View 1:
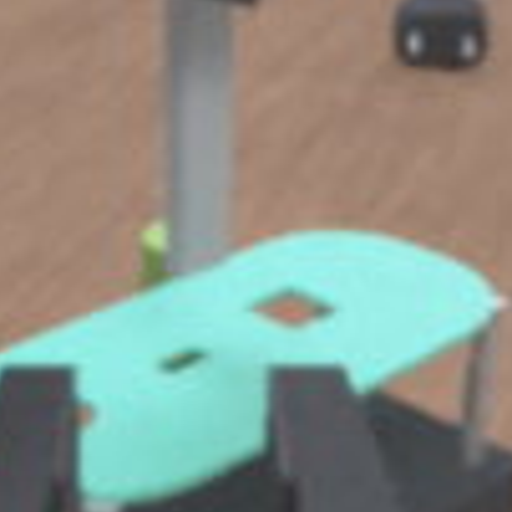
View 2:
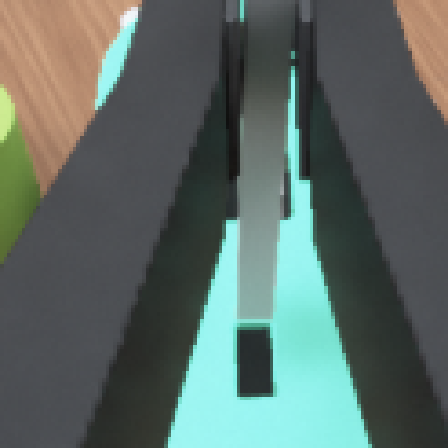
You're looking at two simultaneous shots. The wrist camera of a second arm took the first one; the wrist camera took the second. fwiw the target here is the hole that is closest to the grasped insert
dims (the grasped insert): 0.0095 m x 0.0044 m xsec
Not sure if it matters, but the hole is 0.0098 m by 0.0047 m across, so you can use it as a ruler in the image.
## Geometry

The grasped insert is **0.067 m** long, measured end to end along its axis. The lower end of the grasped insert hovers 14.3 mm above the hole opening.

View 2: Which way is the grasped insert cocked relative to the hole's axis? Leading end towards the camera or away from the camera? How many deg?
0°

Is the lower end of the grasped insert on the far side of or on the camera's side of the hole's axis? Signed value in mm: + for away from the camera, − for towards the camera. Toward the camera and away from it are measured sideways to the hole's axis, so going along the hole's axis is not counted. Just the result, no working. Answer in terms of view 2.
2.7

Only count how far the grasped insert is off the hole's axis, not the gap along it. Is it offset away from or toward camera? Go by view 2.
Away

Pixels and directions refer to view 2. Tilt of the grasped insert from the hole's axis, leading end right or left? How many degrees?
0°

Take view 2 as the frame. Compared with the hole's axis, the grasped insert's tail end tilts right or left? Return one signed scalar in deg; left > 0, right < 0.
0

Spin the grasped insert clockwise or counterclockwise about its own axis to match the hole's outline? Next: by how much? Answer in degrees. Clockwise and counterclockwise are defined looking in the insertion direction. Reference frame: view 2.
3° counterclockwise
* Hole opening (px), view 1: (182, 358)
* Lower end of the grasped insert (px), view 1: (195, 269)
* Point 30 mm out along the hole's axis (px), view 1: (185, 177)
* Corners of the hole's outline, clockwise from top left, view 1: (150, 363), (194, 342), (215, 353), (171, 373)
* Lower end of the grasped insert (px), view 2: (254, 285)
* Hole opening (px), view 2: (254, 358)
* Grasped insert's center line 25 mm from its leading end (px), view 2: (260, 171)
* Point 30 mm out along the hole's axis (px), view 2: (261, 239)
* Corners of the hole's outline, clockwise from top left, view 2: (234, 322), (271, 321), (275, 395), (237, 397)
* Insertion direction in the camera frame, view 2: [-0.03, 0.64, 0.77]
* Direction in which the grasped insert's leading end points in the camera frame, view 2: [-0.03, 0.64, 0.77]
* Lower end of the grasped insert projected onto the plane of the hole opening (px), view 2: (252, 338)
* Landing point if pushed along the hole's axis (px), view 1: (194, 352)
